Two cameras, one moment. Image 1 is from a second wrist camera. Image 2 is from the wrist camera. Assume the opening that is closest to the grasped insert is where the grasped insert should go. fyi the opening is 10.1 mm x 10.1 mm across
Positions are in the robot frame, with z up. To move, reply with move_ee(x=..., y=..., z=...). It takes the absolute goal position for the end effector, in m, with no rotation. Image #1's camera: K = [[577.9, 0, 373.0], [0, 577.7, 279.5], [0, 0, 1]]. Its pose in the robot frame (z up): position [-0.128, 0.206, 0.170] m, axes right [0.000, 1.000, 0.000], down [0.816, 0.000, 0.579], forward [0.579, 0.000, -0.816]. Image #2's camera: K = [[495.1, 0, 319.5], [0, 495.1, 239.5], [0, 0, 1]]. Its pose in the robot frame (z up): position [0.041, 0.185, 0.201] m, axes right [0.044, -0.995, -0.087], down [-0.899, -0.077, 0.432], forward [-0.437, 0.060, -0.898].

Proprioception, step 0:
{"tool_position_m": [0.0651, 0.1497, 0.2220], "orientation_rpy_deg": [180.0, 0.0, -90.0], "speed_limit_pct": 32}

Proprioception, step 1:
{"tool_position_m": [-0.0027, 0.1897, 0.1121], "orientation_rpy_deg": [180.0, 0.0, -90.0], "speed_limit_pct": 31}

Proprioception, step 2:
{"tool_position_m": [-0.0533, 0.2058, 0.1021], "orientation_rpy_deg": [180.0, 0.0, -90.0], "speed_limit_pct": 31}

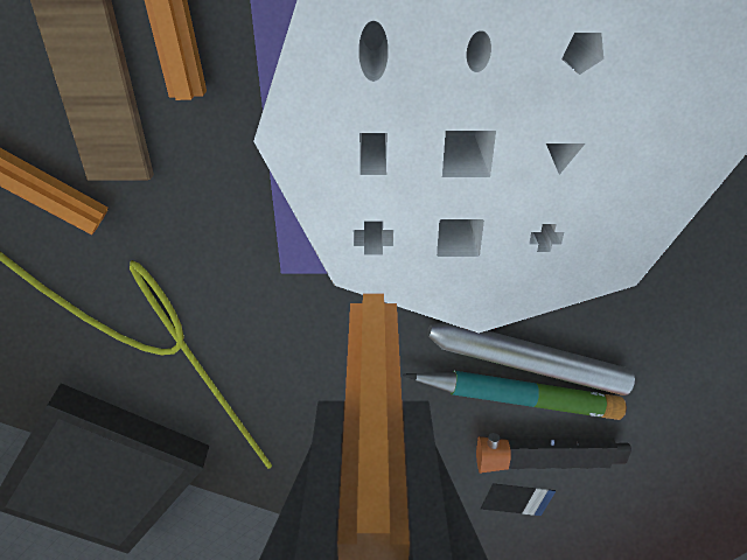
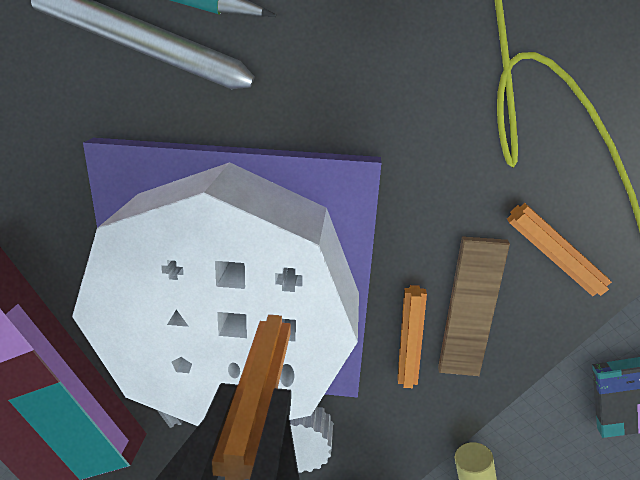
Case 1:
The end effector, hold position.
move_ee(x=-0.0533, y=0.2058, z=0.1021)
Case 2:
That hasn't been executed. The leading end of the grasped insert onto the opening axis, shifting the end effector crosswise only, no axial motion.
move_ee(x=-0.0533, y=0.2058, z=0.1021)
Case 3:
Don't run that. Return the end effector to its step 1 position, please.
move_ee(x=-0.0027, y=0.1897, z=0.1121)
